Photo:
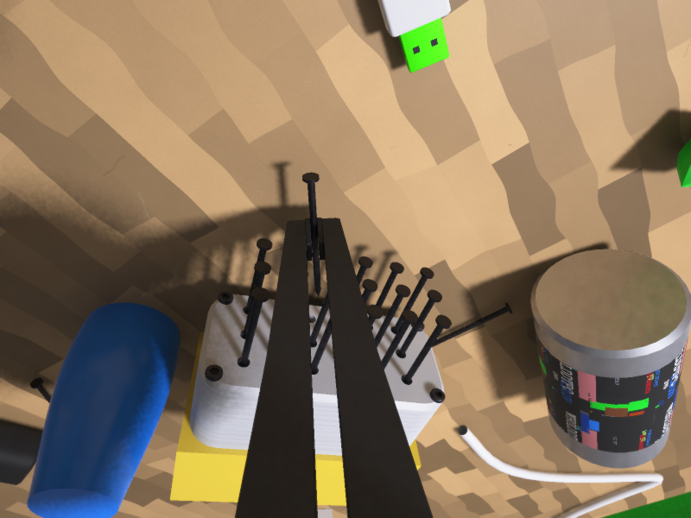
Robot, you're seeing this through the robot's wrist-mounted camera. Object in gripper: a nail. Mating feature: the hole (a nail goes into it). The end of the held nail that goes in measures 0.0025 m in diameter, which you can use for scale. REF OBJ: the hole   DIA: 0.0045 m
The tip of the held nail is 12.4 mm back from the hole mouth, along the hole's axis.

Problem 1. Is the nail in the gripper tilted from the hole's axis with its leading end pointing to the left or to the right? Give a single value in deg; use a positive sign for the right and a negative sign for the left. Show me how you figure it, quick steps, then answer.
Leading end at [318, 296]
50 mm back along its center line: [310, 179]
If it were straight, that would be at [358, 186]
The difference has a component of 47.0 px to the left
At about 3.16 px/mm, that's 47.0 / 3.16 = 14.9 mm
Its rear end leans asin(14.9 / 50) = 17° that way, so its leading end points to the right
Final answer: 17
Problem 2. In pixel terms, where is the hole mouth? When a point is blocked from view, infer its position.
[310, 318]
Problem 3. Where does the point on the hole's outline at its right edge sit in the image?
[315, 320]
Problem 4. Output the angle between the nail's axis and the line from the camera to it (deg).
47
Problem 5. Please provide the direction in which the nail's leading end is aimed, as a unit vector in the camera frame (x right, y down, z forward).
[0.01, 0.79, 0.62]
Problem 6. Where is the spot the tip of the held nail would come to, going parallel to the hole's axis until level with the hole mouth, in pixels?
[310, 317]
